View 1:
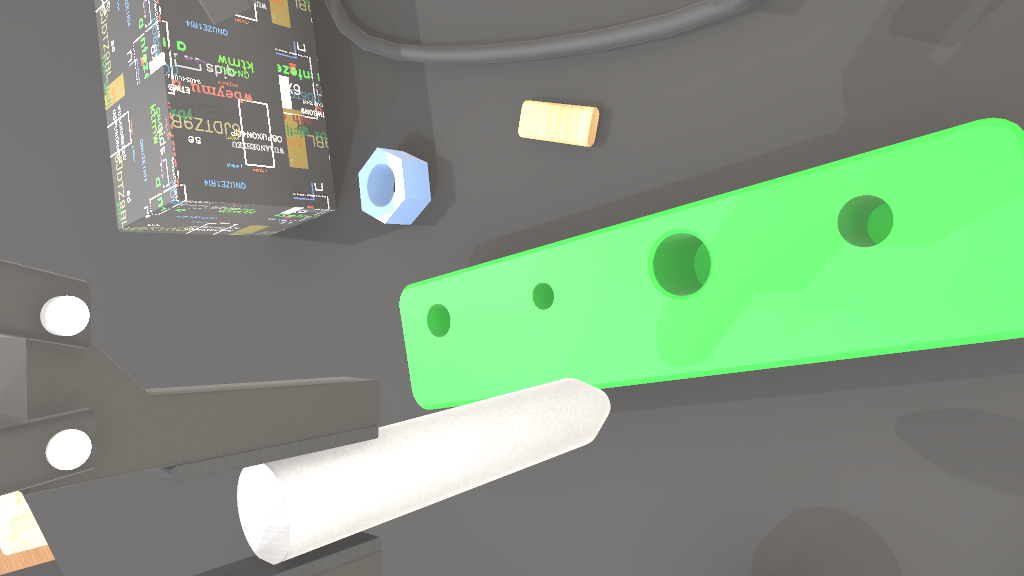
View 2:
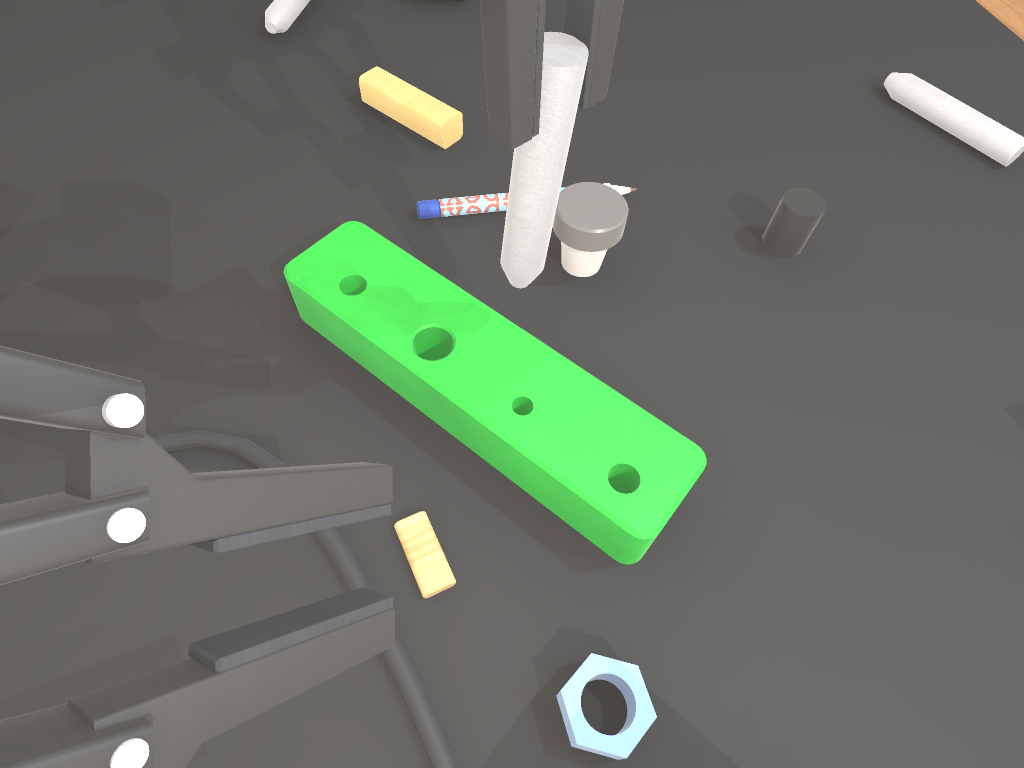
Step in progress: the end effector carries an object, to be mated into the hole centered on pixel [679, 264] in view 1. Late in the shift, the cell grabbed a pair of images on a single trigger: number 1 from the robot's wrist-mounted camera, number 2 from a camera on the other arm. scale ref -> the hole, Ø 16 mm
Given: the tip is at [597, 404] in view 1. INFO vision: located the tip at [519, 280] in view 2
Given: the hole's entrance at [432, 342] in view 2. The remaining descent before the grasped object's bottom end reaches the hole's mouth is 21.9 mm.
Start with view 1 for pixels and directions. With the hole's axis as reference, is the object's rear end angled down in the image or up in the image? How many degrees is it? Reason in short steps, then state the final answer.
Tip at [597, 404]
50 mm back along its center line: [442, 454]
If it were straight, that would be at [449, 445]
The difference has a component of 9.0 px down in the image
At about 5.39 px/mm, that's 9.0 / 5.39 = 1.7 mm
Its rear end leans asin(1.7 / 50) = 2° that way, so its tip points up in the image
So: 2° down
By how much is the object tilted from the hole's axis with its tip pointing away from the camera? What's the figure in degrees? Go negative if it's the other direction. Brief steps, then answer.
If it were straight, the object would be seen about 35° from end-on
It's seen about 38° from end-on
Its rear end leans 38 - 35 = 3° farther from the camera, so its tip points closer to the camera
So: -3
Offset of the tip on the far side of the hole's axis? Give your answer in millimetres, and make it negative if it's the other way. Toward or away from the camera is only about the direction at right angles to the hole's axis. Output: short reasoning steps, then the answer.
View 1: tip at [597, 404], hole at [679, 264]
View 2: tip at [519, 280], hole at [432, 342]
Let g be the gap along the axis, d the offset away from view 1's camera, and s the offset downward in view 1
s ≈ 30.8 mm
In view 1 it looks 19.4 mm out along the axis: 0.45 g + 0.88 d - 0.16 s = 19.4
In view 2 it looks 19.4 mm out along the axis: 0.6 g - 0.6 d + 0.53 s = 19.4
Solving: g = 21.7 mm, d = 16.6 mm
So: 16.6
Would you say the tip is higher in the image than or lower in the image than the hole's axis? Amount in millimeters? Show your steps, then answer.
Tip at [597, 404], hole at [679, 264]
Gap along the axis ≈ 21.9 mm
Pushed straight in, it lands at [643, 391]
Its miss has a component of 120.2 px down in the image
Scale that way ≈ 3.9 px/mm
Offset = 120.2 / 3.9 = 30.8 mm
So: 30.8 mm lower
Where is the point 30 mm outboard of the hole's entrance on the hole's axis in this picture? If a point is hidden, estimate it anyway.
[616, 265]
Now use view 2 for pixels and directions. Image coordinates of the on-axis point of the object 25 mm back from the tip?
[527, 230]
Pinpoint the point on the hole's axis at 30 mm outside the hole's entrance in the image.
[427, 290]
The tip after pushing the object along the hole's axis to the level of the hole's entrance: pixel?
[516, 317]
